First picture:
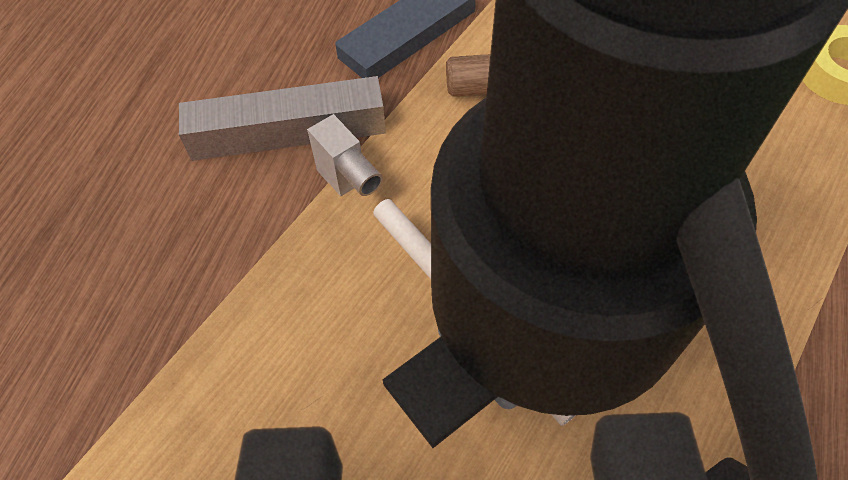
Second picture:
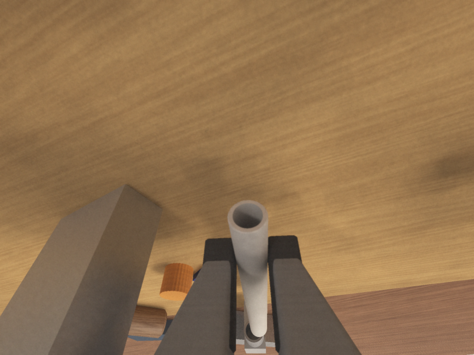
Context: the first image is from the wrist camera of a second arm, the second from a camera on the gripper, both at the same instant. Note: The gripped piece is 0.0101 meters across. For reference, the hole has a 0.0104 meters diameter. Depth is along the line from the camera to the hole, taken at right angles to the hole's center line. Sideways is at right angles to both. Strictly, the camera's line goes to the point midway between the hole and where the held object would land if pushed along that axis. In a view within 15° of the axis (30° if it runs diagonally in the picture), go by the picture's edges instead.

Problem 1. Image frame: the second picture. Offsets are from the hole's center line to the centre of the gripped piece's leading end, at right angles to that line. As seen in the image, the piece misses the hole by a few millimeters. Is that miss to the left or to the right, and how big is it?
To the right, 3.5 mm
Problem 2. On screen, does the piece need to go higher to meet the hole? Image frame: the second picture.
Yes
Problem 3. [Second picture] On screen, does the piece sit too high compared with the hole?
No
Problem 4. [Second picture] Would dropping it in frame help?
No
